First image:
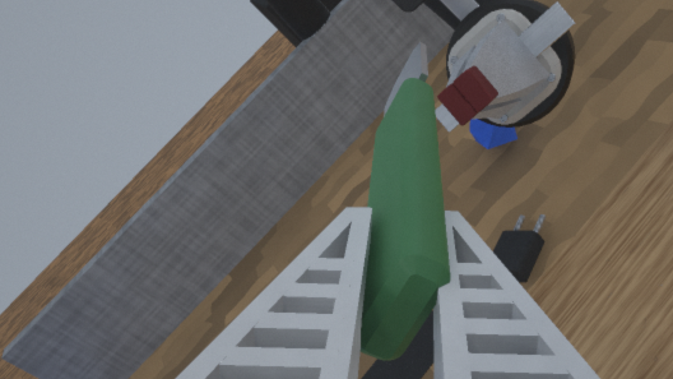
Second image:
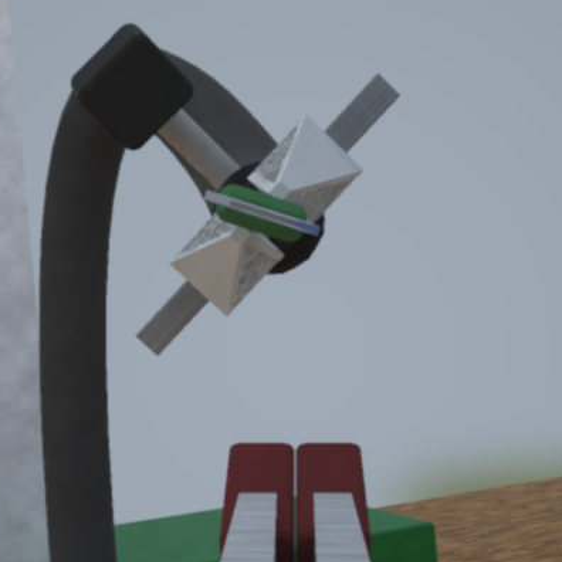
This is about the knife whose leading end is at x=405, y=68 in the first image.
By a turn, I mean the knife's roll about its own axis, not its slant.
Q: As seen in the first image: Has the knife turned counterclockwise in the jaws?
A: No
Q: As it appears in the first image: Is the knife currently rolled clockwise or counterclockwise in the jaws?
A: Clockwise
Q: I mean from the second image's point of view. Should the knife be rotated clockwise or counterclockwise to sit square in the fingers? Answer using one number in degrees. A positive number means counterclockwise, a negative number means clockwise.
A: -26
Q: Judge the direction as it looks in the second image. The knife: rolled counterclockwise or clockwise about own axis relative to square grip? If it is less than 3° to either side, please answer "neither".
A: Counterclockwise
